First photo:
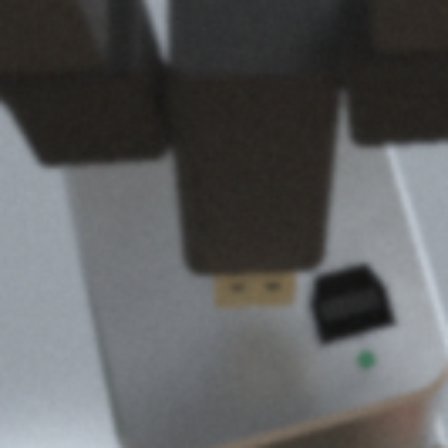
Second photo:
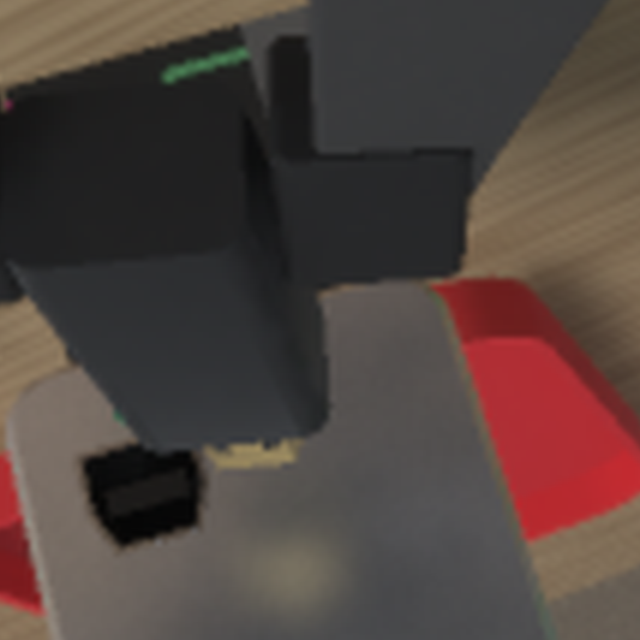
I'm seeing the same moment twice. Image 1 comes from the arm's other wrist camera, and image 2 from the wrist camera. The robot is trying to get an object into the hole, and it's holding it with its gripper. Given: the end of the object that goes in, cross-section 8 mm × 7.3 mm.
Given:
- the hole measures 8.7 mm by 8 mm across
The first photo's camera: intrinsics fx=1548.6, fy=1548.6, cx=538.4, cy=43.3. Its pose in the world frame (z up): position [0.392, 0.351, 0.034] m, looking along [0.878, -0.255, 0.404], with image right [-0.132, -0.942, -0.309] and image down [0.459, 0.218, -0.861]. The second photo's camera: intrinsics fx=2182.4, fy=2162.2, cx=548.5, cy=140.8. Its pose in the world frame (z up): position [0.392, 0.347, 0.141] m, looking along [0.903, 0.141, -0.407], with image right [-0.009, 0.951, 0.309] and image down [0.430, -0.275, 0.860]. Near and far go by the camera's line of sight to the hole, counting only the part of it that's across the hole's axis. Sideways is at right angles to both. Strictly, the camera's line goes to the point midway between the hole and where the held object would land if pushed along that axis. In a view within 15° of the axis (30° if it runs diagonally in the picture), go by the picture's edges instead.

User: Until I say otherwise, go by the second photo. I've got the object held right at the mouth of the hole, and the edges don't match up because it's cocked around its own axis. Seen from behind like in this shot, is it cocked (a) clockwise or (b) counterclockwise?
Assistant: a

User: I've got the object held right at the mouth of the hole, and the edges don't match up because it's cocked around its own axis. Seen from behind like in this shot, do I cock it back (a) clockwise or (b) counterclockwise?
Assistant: b

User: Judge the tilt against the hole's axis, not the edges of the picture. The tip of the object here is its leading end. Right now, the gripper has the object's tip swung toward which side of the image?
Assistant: Right

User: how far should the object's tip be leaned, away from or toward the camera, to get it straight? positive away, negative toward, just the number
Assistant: -2°

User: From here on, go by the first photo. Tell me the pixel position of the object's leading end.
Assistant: (254, 274)

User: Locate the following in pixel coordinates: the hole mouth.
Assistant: (350, 302)

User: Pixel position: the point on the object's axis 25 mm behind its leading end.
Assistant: (254, 167)

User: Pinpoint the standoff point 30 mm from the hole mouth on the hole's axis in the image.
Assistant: (358, 203)

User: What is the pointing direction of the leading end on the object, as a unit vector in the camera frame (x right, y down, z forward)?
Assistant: [-0.16, 0.51, 0.85]

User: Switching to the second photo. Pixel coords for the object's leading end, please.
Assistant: (255, 418)

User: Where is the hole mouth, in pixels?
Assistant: (146, 489)

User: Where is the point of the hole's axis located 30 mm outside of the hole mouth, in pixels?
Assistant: (75, 362)

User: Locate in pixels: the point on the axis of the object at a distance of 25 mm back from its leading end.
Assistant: (200, 318)

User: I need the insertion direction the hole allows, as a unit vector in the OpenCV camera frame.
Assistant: [-0.01, 0.43, 0.90]

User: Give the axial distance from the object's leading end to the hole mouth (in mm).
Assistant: 13.1

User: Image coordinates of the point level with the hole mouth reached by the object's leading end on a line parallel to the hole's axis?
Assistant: (274, 470)

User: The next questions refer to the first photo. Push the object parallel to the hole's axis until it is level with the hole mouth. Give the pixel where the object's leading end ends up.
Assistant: (258, 313)

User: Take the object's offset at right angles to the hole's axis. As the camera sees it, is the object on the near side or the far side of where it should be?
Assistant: the near side

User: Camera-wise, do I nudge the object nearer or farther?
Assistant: farther
